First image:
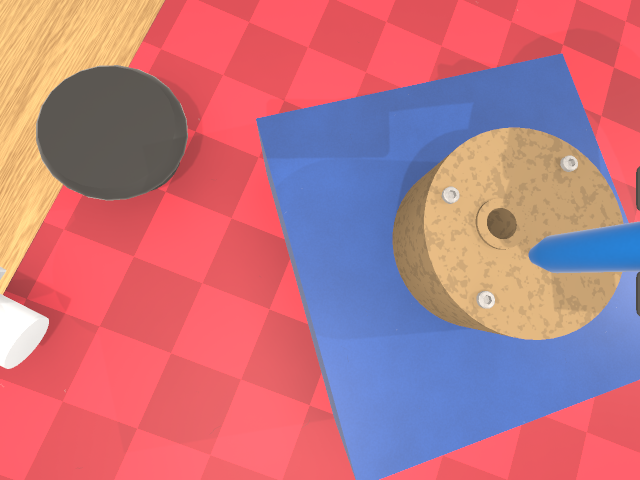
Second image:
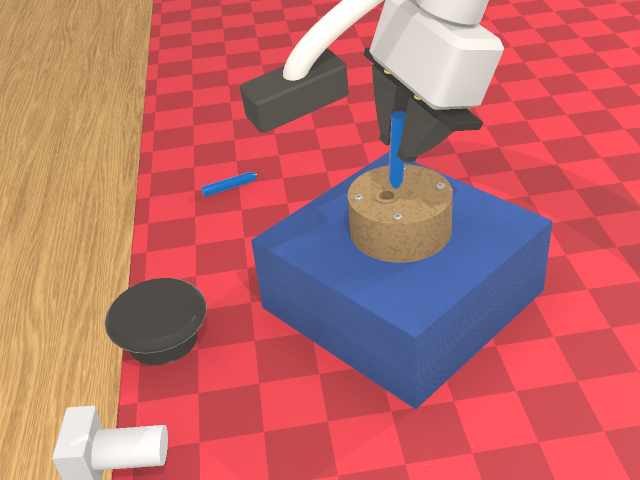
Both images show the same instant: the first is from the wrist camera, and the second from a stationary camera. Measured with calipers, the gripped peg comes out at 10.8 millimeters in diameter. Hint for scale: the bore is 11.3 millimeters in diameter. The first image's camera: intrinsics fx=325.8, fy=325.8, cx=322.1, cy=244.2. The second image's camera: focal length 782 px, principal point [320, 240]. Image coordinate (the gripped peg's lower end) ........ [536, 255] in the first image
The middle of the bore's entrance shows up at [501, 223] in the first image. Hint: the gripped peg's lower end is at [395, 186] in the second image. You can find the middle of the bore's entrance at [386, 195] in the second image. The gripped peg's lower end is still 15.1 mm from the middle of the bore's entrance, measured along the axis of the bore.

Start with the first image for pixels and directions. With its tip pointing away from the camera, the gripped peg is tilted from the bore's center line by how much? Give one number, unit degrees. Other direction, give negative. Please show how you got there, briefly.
If it were straight, the gripped peg would be seen about 39° from end-on
It's seen about 43° from end-on
Its back end leans 43 - 39 = 4° farther from the camera, so its tip points closer to the camera
Answer: -4
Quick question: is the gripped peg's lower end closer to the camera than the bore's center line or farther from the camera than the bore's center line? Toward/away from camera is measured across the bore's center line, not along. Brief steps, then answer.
The first image: tip at [536, 255], bore at [501, 223]
The second image: tip at [395, 186], bore at [386, 195]
Let g be the gap along the axis, d the offset away from the first image's camera, and s the offset downward in the first image
s ≈ 12.6 mm
In the first image it looks 5.7 mm out along the axis: 0.59 g + 0.8 d - 0.07 s = 5.7
In the second image it looks 6.7 mm across the axis (right is positive): 0.71 d + 0.7 s = 6.7
Solving: g = 15.2 mm, d = -3.0 mm
Answer: closer
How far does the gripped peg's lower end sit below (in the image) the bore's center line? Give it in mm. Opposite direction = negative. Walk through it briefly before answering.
Tip at [536, 255], bore at [501, 223]
Gap along the axis ≈ 15.1 mm
Pushed straight in, it lands at [504, 260]
Its miss has a component of 36.4 px down in the image
Scale that way ≈ 2.88 px/mm
Offset = 36.4 / 2.88 = 12.6 mm
Answer: 12.6
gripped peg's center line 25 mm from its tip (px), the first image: [625, 247]
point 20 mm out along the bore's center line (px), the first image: [545, 209]
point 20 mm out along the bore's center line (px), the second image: [385, 172]
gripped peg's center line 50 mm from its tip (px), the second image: [399, 124]
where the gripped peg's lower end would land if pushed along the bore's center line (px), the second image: [396, 203]
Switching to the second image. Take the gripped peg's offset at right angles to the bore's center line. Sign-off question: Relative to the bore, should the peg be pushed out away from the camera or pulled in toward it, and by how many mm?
Out away from the camera, 11.1 mm
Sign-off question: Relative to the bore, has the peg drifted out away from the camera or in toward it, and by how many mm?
In toward the camera, 11.1 mm
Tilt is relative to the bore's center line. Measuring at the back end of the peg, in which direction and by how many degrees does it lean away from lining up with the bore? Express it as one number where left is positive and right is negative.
-4°
